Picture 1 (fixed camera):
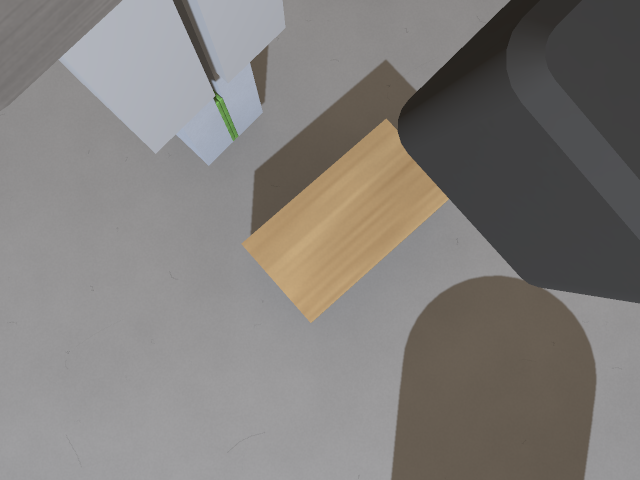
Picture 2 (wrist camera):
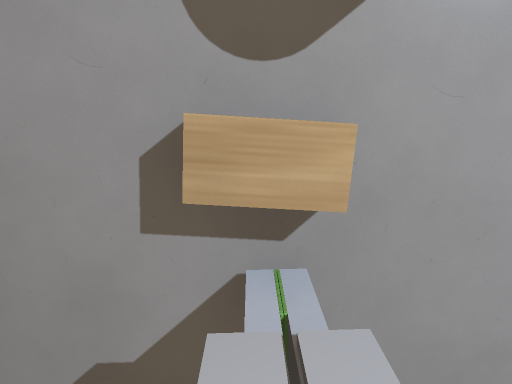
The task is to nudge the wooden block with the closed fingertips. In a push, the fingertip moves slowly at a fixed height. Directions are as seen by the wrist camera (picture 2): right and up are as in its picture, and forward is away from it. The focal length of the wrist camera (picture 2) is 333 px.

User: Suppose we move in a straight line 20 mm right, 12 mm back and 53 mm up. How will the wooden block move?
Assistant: It slides, and turns counterclockwise by about 35° (seen from above).
